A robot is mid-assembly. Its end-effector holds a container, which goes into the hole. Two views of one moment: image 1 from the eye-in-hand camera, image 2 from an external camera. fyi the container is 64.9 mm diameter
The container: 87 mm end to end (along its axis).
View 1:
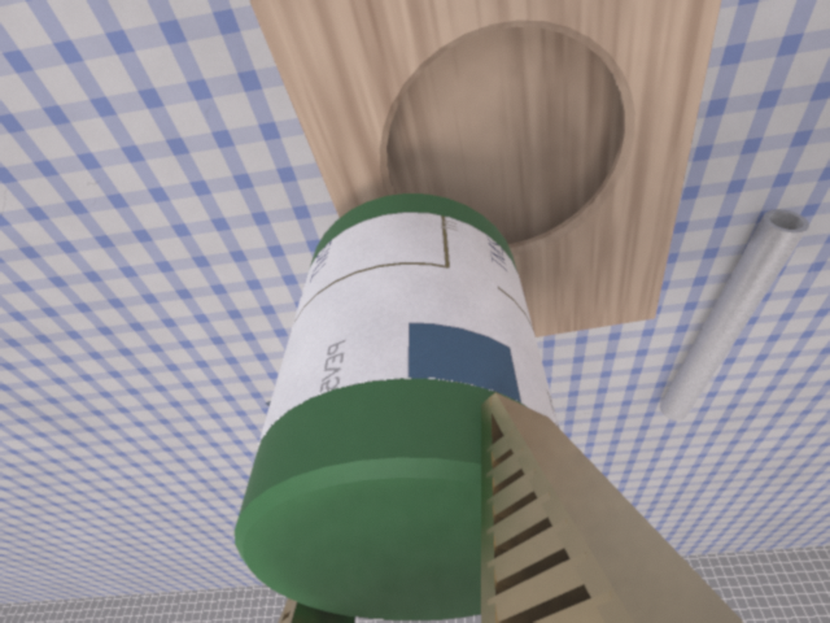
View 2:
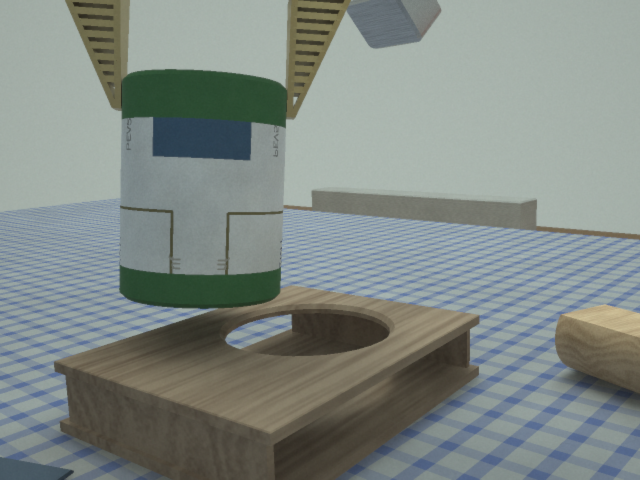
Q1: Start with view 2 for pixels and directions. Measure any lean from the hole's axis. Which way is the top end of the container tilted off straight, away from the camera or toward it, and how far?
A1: Away from the camera, 4.5 degrees

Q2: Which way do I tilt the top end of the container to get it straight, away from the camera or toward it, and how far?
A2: Toward the camera, 4.5 degrees

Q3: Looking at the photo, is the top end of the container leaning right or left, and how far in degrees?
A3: Right, 4.3°

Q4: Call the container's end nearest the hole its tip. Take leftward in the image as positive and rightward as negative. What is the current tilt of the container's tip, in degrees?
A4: 4.3°
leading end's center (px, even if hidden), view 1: (413, 283)
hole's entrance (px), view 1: (504, 161)
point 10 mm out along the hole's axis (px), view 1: (509, 180)
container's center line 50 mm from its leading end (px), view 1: (412, 408)
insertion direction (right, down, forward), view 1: [-0.02, -0.73, 0.68]
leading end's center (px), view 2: (201, 294)
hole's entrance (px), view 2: (307, 326)
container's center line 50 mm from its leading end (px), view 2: (204, 173)
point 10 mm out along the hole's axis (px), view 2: (306, 303)
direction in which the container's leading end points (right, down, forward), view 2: [-0.04, 1.00, 0.09]
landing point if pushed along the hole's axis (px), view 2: (203, 330)
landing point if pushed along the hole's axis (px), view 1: (412, 253)
